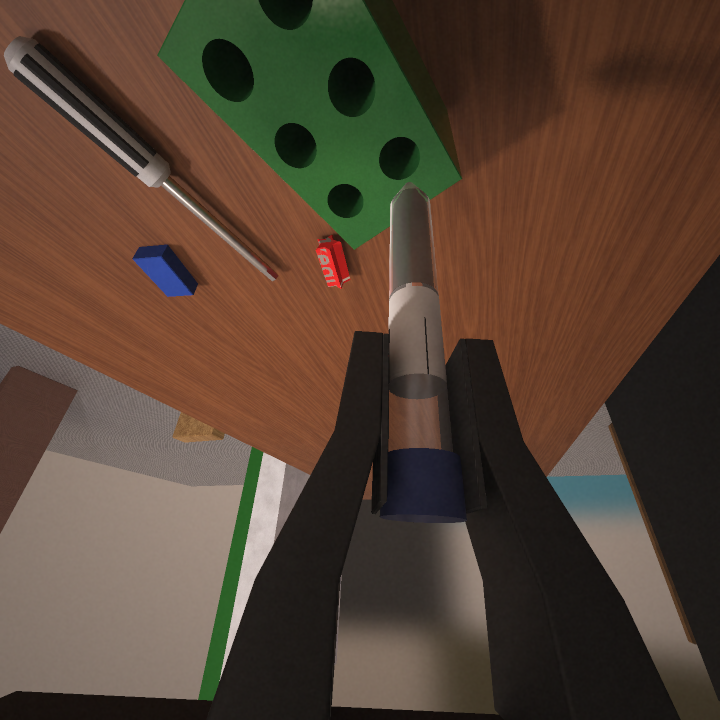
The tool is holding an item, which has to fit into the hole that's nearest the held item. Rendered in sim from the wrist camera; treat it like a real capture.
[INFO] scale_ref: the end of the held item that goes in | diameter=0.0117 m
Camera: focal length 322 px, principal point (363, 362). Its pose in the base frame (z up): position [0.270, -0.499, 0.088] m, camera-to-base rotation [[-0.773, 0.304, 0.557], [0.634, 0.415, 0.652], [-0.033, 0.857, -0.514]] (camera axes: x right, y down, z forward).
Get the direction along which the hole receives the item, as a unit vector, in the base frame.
[0.00, 0.00, -1.00]
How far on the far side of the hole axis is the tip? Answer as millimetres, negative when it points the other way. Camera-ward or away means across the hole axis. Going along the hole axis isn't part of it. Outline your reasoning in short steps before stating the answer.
Tip at (409, 186), hole at (399, 159)
Gap along the axis ≈ 26.3 mm
Pushed straight in, it lands at (406, 143)
Its miss has a component of 14.8 px towards the camera
Scale that way ≈ 2.95 px/mm
Offset = 14.8 / 2.95 = 5.0 mm
So: -5.0
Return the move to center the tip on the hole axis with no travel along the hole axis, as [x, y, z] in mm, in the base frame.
[4.9, 3.0, 0.0]
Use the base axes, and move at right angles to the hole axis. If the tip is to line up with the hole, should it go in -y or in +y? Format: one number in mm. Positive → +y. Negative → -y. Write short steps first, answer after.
Move right ≈ -2.7 mm, along [-0.87, 0.50, 0.00]
Move away from the camera ≈ 5.0 mm, along [0.50, 0.87, 0.00]
y: -2.7 × 0.5 + 5.0 × 0.87 = 3.0 mm
So: 3.0
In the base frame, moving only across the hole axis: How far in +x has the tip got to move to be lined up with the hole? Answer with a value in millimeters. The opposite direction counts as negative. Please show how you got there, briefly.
Move right ≈ -2.7 mm, along [-0.87, 0.50, 0.00]
Move away from the camera ≈ 5.0 mm, along [0.50, 0.87, 0.00]
x: -2.7 × -0.87 + 5.0 × 0.5 = 4.8 mm
So: 4.8
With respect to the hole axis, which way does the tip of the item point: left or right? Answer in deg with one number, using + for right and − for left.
1
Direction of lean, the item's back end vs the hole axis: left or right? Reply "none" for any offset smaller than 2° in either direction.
none
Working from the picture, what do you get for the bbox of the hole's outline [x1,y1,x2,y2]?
[379, 136, 419, 179]
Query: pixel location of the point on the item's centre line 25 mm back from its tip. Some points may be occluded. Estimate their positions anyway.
(411, 240)
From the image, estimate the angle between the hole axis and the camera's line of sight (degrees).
27°
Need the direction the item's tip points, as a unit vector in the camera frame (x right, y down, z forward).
[0.05, -0.86, 0.50]
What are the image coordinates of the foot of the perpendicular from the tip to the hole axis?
(401, 202)
